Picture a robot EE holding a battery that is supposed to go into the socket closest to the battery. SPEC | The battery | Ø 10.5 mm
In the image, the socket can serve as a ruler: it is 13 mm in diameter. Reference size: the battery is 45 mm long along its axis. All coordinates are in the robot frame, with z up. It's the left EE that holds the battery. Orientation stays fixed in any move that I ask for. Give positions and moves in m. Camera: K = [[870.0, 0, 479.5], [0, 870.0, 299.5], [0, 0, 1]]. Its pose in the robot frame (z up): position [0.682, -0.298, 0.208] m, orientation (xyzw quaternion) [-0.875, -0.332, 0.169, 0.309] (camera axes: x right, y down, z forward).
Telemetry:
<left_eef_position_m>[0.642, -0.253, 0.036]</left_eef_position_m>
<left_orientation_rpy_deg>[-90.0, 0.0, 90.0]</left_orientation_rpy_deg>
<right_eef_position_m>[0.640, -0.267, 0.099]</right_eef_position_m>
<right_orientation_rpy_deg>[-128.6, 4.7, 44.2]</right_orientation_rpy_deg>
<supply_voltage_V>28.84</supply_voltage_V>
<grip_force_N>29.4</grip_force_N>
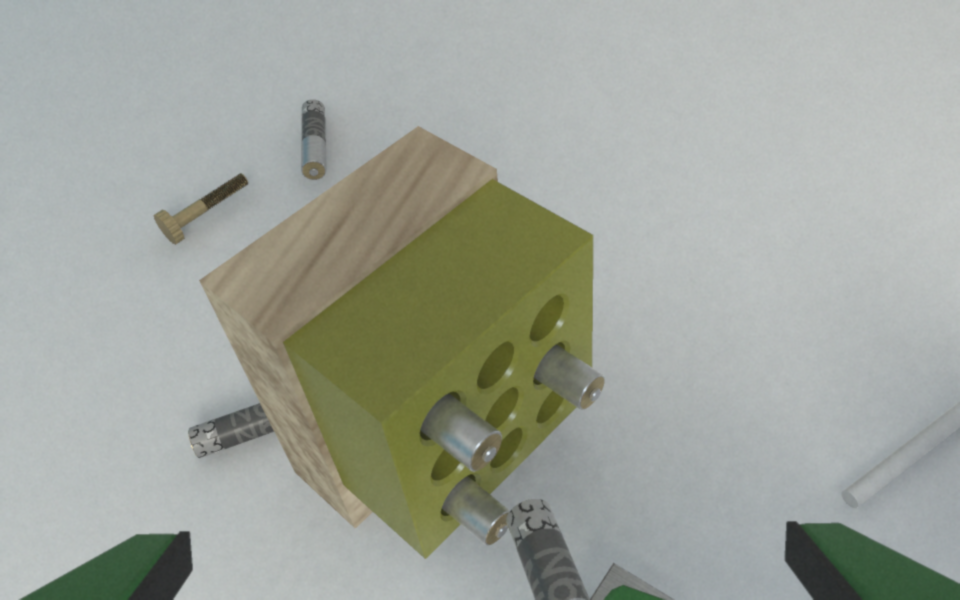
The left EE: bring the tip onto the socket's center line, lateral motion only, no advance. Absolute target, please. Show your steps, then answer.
Now at [0.642, -0.253, 0.036]
Move by [0.000, 0.000, -0.004]
x: 0.642 + 0.000 = 0.642
y: -0.253 + 0.000 = -0.253
z: 0.036 - 0.004 = 0.032
=> [0.642, -0.253, 0.032]

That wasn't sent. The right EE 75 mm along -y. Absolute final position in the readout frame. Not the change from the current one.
[0.640, -0.342, 0.099]
